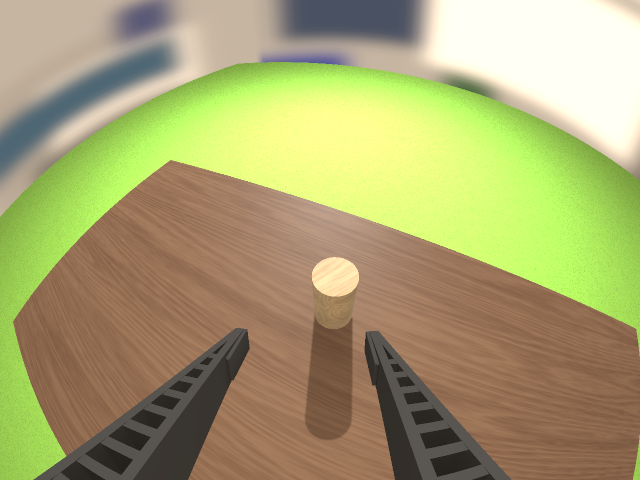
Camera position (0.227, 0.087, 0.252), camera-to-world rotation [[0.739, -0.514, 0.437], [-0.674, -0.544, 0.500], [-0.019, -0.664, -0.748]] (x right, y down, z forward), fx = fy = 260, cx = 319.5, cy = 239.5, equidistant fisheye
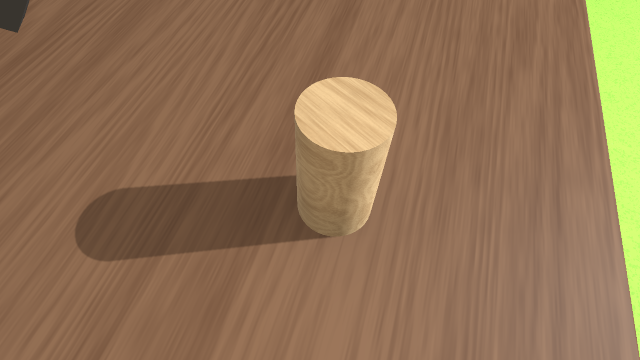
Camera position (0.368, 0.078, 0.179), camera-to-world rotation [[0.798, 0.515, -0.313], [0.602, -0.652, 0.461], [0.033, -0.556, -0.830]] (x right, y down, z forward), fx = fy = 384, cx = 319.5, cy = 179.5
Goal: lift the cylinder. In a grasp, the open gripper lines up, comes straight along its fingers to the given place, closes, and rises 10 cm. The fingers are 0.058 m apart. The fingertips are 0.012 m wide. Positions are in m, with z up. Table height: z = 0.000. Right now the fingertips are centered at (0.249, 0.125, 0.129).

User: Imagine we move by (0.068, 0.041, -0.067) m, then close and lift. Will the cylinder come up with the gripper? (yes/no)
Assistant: yes

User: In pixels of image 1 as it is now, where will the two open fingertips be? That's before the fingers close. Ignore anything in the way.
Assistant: (305, 283) and (372, 283)

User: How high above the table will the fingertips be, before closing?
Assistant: 0.062 m

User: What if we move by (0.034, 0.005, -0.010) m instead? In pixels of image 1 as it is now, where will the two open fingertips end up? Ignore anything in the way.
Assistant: (296, 303) and (395, 302)

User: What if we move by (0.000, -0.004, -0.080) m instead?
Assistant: (279, 377) and (354, 378)

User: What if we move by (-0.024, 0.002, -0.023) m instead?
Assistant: (224, 373) and (325, 380)

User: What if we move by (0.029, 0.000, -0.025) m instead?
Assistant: (297, 323) and (391, 322)
